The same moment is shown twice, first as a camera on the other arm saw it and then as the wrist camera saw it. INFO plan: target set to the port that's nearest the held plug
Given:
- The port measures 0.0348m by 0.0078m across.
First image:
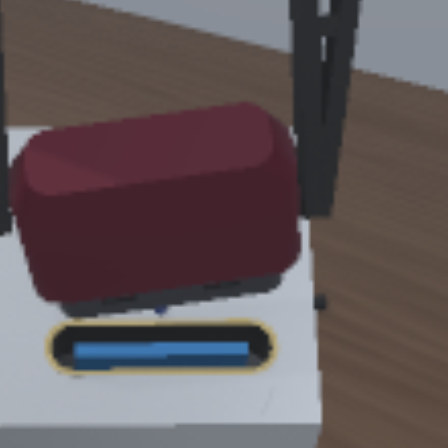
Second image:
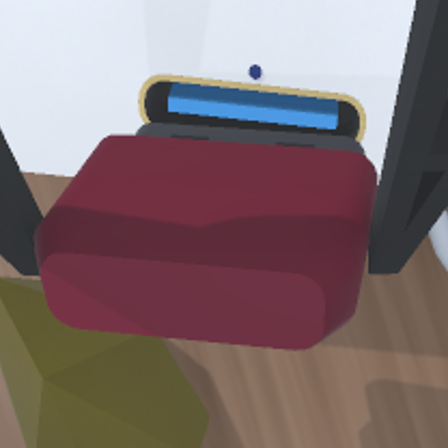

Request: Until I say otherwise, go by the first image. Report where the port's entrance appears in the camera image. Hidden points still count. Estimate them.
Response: (161, 346)
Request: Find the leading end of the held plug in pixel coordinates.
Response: (170, 285)
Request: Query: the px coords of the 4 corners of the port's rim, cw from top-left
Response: (51, 325), (269, 323), (272, 368), (52, 370)
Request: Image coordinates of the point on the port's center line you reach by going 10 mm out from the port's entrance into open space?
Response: (164, 317)
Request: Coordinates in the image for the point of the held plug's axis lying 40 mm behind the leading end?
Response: (148, 149)
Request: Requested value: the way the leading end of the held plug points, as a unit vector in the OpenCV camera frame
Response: [0.06, 0.40, 0.91]
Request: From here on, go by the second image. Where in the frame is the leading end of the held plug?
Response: (249, 153)
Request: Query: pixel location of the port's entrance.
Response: (252, 115)
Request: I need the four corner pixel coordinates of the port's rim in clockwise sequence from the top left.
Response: (144, 78), (362, 102), (355, 151), (145, 128)
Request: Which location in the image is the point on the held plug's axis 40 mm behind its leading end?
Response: (182, 300)
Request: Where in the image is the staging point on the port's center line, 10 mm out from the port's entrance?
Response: (247, 141)
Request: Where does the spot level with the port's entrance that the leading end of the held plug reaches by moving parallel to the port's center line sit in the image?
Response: (257, 106)
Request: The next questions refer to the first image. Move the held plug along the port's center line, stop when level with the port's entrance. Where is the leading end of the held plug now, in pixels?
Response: (165, 338)
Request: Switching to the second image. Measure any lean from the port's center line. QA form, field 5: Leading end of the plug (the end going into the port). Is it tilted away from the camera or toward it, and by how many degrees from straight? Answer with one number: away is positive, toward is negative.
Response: -2°
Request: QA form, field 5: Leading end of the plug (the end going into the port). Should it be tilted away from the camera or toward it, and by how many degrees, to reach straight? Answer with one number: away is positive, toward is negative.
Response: 2°
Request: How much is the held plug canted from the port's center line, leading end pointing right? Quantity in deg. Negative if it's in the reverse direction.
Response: +7
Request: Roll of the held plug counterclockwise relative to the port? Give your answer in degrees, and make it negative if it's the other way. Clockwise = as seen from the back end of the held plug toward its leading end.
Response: +5
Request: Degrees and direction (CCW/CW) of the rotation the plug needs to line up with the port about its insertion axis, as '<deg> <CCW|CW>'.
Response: 5 CW
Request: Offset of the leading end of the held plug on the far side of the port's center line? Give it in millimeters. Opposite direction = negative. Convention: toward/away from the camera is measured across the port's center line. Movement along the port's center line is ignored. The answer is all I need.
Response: -1.6
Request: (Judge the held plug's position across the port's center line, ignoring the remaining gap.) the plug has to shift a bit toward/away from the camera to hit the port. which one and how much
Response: away, 1.6 mm
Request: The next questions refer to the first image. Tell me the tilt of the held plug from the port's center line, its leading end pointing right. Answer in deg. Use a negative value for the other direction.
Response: +7
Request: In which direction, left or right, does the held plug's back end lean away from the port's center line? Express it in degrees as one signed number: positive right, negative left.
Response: -7
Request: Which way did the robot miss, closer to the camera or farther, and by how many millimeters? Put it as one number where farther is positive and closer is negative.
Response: +1.6 mm
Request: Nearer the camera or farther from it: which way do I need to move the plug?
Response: Nearer the camera.
